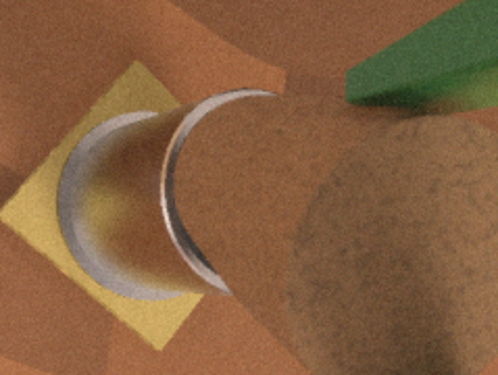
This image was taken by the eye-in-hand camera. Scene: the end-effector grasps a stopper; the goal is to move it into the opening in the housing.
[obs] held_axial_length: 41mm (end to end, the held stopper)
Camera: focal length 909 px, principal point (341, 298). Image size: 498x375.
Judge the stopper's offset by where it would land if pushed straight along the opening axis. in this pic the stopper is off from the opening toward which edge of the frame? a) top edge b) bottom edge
a

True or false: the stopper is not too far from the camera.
True

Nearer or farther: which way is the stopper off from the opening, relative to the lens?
Nearer

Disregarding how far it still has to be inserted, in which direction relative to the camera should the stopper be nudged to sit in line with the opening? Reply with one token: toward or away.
away

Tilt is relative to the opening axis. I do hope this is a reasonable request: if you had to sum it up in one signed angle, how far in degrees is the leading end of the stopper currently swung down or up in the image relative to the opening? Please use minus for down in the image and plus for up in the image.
+15.2°

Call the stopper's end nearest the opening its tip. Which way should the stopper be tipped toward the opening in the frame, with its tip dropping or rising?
dropping

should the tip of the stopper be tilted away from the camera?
no

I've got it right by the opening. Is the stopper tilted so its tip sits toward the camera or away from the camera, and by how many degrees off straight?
Tip away from the camera, 7.1°
